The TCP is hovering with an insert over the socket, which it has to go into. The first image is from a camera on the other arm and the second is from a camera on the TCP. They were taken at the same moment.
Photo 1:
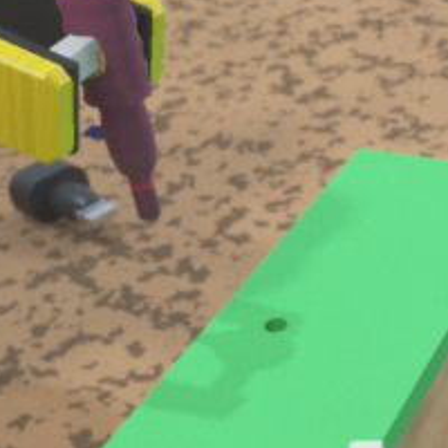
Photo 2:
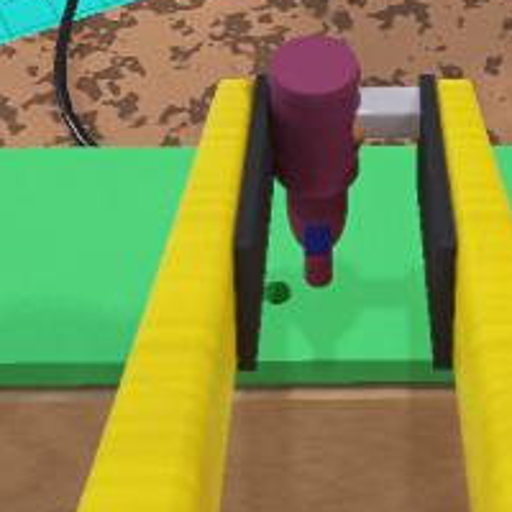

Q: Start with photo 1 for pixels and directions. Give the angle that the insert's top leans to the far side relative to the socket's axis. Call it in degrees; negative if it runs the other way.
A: 0.0

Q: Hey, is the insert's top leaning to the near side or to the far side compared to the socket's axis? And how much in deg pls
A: 0.0 deg

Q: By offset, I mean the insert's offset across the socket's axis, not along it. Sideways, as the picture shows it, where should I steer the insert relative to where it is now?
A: Further right

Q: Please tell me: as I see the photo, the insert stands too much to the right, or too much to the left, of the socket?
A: Too much to the left
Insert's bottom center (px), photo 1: (149, 215)
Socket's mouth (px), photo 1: (276, 325)
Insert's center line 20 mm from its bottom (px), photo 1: (122, 111)
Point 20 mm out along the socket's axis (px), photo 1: (259, 237)
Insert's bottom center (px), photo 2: (318, 276)
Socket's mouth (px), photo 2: (277, 292)
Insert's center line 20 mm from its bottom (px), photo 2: (316, 181)
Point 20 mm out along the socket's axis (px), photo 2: (272, 212)
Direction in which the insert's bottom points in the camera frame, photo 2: [-0.02, 0.75, 0.66]
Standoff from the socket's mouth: 26 mm
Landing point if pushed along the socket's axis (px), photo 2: (320, 382)
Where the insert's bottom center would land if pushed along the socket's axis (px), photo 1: (180, 331)
